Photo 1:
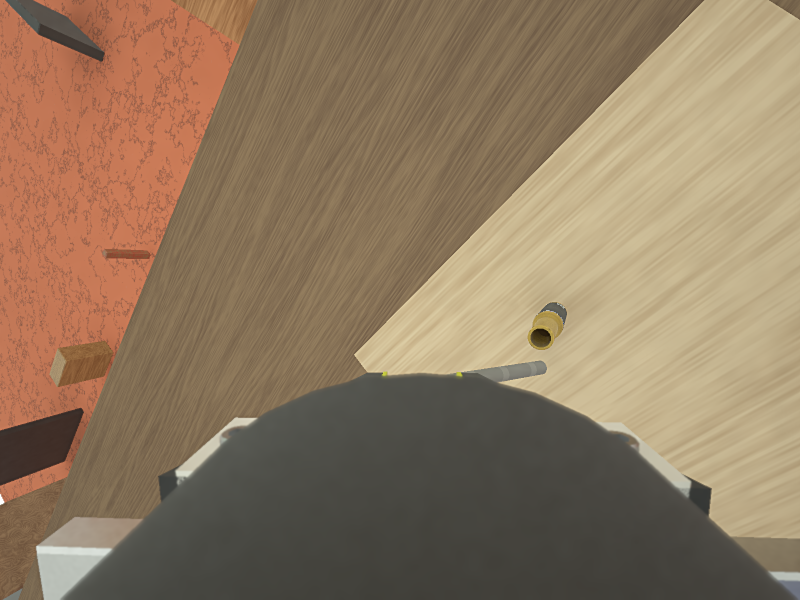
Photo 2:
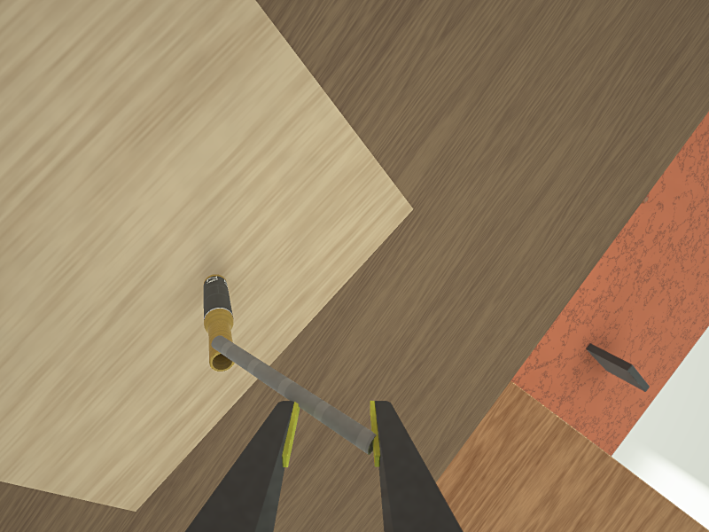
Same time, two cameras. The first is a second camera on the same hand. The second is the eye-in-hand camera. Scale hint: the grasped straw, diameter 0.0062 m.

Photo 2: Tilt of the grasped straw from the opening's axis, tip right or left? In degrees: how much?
30° left

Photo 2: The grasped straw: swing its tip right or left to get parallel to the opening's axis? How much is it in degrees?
30° right

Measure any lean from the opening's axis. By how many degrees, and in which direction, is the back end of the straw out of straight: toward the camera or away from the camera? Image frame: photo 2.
2°, away from the camera

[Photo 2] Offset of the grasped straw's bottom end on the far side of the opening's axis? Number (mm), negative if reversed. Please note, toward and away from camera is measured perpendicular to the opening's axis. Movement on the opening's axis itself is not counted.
-12.8

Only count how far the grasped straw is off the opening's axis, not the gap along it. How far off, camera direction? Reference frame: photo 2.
12.8 mm too close to the camera.
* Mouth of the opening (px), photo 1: (540, 337)
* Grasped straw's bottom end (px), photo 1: (540, 367)
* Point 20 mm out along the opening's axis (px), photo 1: (535, 346)
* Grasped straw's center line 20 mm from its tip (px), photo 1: (511, 372)
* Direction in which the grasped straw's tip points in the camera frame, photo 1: [0.83, 0.00, 0.55]
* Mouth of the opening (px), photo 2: (222, 361)
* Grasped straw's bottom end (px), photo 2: (217, 341)
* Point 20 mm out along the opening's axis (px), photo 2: (225, 388)
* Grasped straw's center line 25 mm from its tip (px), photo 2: (253, 365)
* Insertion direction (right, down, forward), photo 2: [-0.40, -0.31, 0.86]
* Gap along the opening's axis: 3.3 mm
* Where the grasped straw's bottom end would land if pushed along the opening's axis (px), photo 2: (217, 338)
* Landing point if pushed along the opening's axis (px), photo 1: (541, 365)

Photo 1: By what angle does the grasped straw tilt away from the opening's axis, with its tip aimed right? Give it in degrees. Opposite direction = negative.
+30

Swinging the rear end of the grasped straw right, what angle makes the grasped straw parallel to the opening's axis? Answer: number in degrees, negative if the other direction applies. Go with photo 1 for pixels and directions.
+30
